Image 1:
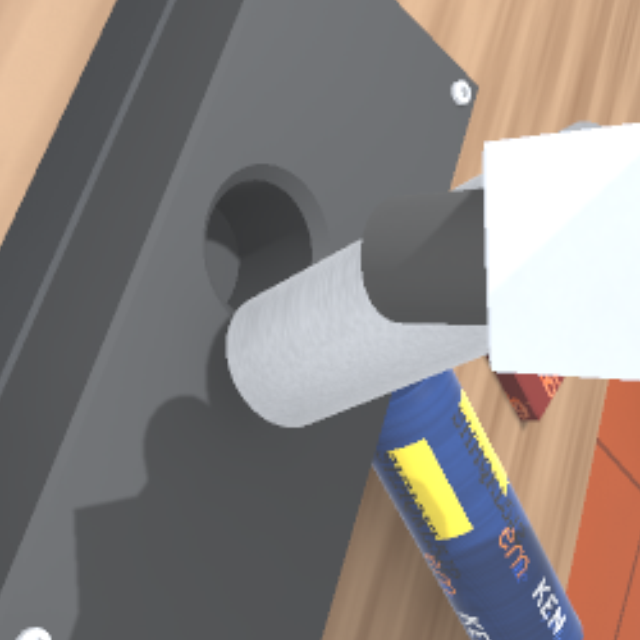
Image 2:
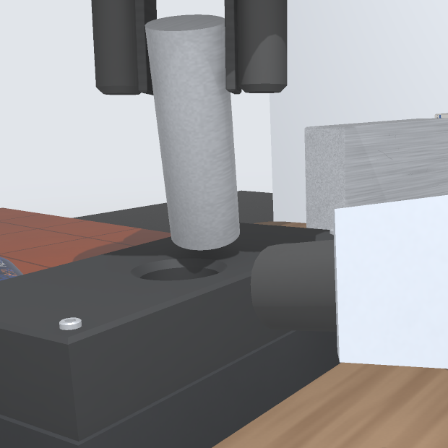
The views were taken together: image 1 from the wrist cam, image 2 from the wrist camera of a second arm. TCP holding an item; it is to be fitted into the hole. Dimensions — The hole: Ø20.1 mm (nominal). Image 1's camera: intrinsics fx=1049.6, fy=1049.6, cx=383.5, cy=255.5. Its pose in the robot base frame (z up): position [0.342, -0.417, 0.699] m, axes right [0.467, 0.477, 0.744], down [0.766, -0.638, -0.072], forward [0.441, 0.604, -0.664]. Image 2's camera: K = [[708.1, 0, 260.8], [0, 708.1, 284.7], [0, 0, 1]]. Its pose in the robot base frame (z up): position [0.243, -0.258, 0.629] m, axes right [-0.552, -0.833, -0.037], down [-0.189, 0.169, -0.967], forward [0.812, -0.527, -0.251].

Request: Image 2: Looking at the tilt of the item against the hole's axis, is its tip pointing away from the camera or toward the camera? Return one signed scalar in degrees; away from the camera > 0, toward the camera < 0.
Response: 16
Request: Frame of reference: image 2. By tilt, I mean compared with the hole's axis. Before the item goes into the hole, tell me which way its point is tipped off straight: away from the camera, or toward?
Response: Away
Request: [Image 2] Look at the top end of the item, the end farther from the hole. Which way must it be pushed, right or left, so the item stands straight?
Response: Right
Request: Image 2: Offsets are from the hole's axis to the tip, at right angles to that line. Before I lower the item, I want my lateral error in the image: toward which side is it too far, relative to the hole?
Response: The right.
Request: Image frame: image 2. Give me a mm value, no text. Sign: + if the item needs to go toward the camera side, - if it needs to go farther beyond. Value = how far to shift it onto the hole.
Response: 14.2
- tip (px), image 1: (282, 360)
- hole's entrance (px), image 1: (270, 248)
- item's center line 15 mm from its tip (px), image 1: (357, 325)
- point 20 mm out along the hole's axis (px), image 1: (375, 236)
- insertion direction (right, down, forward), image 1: [-0.74, 0.07, 0.66]
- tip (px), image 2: (205, 233)
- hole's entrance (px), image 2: (179, 268)
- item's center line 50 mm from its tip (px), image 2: (187, 41)
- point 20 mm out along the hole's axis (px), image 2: (173, 188)
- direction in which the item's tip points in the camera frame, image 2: [0.04, 0.86, 0.52]
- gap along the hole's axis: 5.9 mm
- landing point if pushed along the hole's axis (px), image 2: (206, 255)
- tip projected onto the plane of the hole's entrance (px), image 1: (253, 360)
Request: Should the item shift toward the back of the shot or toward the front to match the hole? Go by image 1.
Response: Toward the back
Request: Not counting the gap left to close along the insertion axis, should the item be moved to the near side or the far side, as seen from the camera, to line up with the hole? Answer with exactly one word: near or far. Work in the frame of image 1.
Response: far
